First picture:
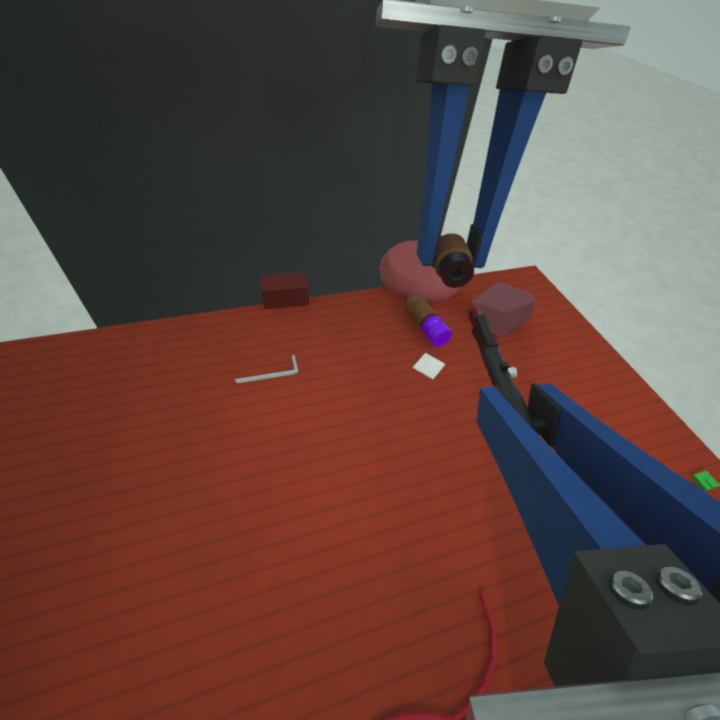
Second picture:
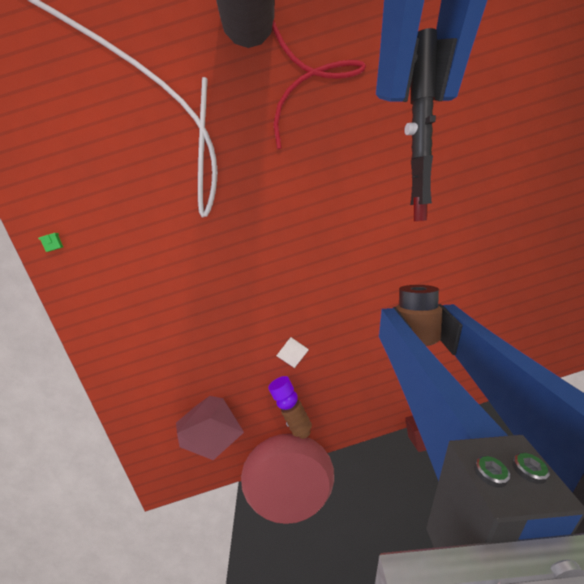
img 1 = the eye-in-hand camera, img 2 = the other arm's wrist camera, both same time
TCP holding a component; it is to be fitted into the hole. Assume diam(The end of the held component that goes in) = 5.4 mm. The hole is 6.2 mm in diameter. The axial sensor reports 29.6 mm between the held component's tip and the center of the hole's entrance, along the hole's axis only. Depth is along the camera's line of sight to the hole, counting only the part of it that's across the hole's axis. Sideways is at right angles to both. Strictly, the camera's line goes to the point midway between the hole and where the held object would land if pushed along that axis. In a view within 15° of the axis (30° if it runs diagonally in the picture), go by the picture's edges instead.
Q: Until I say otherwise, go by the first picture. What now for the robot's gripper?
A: It's lined up and straight, so guide it straight in.
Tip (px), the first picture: (473, 313)
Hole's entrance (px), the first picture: (457, 274)
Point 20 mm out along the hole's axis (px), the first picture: (468, 299)
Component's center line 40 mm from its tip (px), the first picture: (502, 381)
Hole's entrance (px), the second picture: (418, 288)
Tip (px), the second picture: (420, 220)
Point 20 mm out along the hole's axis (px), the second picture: (419, 243)
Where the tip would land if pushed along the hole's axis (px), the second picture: (418, 288)
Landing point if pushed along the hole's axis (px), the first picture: (458, 274)

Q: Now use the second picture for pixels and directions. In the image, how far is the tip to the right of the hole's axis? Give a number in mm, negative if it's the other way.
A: 0.0
